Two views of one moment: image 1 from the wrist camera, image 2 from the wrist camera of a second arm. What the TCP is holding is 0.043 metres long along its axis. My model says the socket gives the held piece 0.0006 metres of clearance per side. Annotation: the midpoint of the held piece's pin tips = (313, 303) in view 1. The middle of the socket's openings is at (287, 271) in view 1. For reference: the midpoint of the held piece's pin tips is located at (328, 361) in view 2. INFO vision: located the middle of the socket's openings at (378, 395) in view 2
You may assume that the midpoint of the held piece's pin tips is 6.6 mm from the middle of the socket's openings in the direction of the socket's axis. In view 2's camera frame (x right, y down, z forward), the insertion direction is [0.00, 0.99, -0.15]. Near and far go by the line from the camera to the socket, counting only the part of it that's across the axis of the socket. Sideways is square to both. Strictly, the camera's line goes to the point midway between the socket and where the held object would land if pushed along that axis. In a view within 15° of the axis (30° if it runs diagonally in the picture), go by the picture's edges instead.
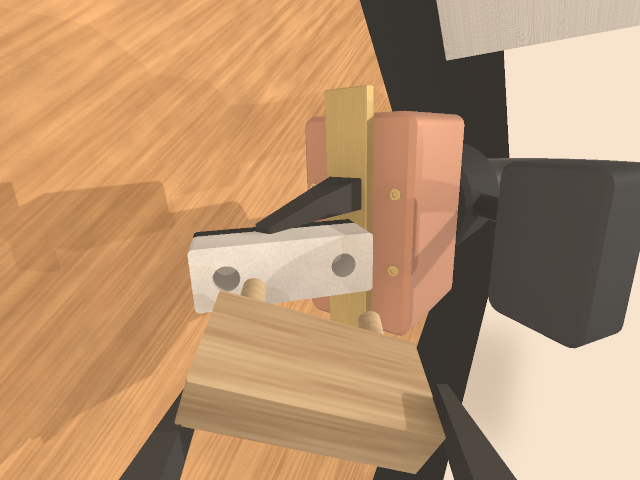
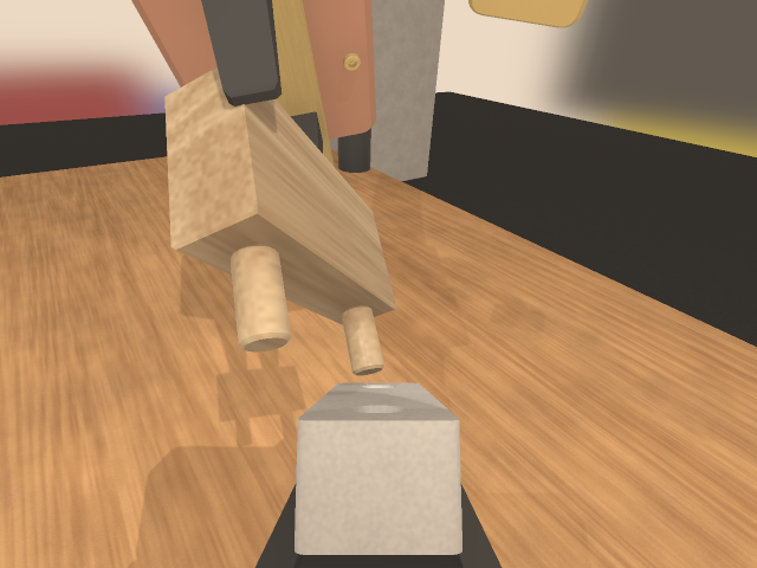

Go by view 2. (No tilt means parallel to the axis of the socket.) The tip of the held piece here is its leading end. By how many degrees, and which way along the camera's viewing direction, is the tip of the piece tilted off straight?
14.5° toward the camera

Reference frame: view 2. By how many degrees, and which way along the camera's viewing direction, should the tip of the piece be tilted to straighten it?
14.5° away from the camera

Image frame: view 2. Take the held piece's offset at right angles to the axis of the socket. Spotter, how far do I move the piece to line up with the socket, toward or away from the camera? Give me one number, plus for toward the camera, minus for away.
-6.3 mm

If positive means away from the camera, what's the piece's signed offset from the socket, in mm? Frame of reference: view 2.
-6.3 mm

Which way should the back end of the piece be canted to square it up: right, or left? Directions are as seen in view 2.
It should be canted right.

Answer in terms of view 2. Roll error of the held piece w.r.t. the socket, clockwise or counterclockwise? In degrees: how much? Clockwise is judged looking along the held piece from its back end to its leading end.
20.1° clockwise

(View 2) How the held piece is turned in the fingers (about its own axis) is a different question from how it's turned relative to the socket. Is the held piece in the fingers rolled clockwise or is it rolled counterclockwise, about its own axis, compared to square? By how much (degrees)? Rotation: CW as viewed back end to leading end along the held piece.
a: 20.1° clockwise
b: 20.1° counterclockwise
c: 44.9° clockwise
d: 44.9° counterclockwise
a

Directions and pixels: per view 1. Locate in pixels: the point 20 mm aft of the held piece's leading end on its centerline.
(313, 350)

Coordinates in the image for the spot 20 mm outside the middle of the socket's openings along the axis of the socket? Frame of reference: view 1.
(299, 297)

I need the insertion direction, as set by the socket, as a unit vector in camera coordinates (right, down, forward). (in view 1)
[-0.25, -0.26, 0.93]

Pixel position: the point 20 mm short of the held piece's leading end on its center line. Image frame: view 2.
(311, 262)

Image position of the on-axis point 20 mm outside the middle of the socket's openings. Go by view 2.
(378, 291)

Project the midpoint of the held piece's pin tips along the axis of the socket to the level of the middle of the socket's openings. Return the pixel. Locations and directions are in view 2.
(328, 399)

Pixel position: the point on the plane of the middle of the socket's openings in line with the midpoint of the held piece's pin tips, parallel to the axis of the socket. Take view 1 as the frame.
(308, 294)

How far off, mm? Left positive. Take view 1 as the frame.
-2.9 mm
